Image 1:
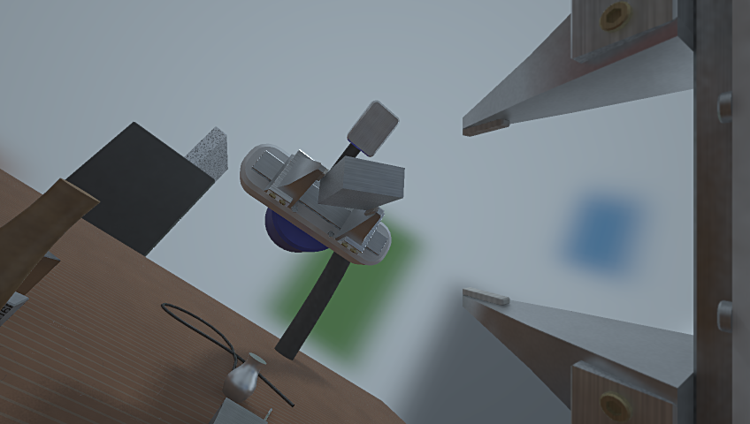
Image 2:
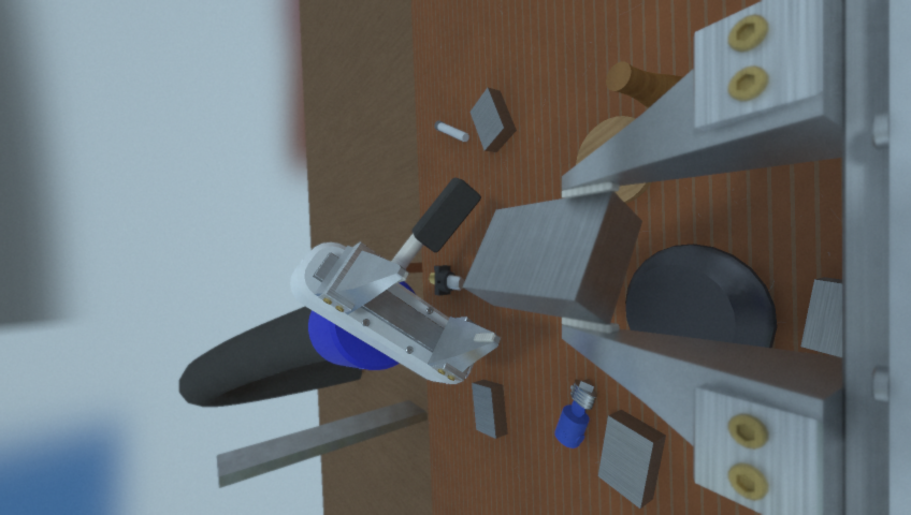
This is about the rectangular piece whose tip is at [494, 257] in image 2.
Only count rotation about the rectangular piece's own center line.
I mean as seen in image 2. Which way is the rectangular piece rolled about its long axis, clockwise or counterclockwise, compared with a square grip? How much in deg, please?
Clockwise, 28°
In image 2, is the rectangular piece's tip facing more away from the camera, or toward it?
Away
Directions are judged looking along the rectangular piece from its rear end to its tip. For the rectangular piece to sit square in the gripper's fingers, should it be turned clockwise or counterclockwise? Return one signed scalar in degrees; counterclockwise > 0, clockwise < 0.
28
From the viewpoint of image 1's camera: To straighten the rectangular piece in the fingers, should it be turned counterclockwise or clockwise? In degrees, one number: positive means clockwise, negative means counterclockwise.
28
